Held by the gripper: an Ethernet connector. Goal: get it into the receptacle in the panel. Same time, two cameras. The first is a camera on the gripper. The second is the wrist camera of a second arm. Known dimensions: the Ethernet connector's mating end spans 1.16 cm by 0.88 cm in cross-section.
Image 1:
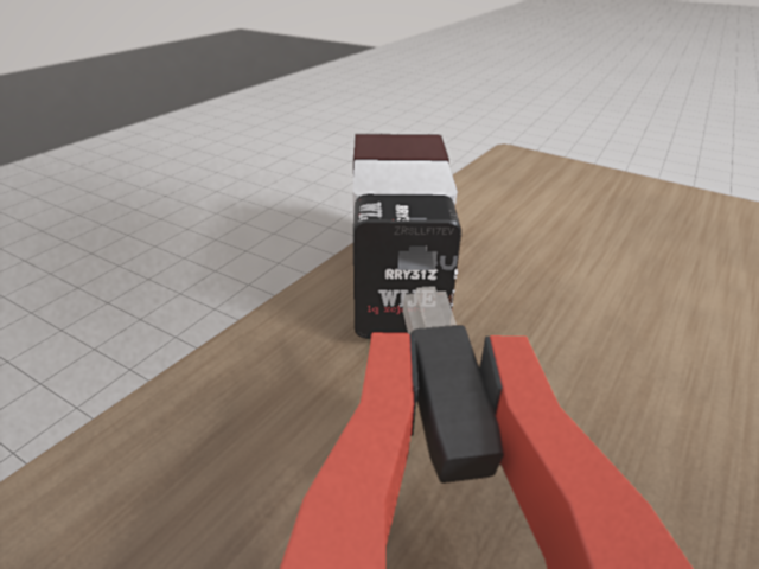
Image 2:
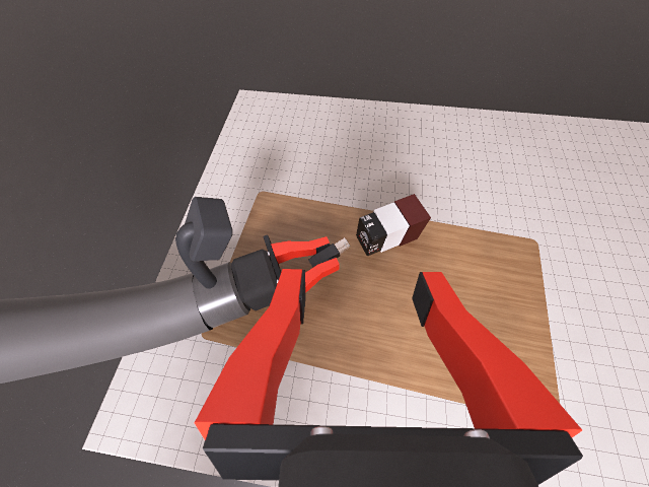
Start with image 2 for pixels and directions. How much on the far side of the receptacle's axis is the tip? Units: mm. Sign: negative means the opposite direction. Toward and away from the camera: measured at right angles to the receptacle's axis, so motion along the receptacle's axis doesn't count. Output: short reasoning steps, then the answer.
Image 2: tip at (347, 242), receptacle at (365, 236)
Image 1: tip at (423, 300), receptacle at (417, 261)
Let g be the gap along the axis, d the offset away from image 2's camera, and s the offset downward in image 2
s ≈ -0.9 mm
In image 2 it looks 22.2 mm out along the axis: 0.95 g + 0.3 d = 22.2
In image 1 it looks 0.4 mm across the axis (right is positive): -0.54 d + 0.84 s = 0.4
Solving: g = 24.0 mm, d = -2.1 mm
Answer: -2.1
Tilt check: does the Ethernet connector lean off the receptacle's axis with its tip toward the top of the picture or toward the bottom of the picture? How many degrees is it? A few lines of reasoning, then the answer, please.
Tip at (347, 242)
30 mm back along its center line: (326, 256)
If it were straight, that would be at (324, 251)
The difference has a component of 4.8 px toward the bottom of the picture
At about 0.86 px/mm, that's 4.8 / 0.86 = 5.6 mm
Its back end leans asin(5.6 / 30) = 11° that way, so its tip points toward the top of the picture
Answer: 11° up
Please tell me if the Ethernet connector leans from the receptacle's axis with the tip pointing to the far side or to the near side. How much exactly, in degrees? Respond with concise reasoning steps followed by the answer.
If it were straight, the Ethernet connector would be seen about 76° from end-on
It's seen about 82° from end-on
Its back end leans 82 - 76 = 6° to the far side, so its tip points to the near side
Answer: 6° to the near side
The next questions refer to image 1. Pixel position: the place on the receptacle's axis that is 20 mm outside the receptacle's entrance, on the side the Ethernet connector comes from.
(422, 298)
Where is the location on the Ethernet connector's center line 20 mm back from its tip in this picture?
(439, 357)
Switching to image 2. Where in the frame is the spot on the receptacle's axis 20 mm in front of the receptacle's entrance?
(350, 242)
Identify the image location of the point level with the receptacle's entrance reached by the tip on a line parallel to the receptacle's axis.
(366, 235)
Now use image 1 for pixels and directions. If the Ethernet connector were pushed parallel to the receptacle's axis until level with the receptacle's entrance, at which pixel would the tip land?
(417, 255)
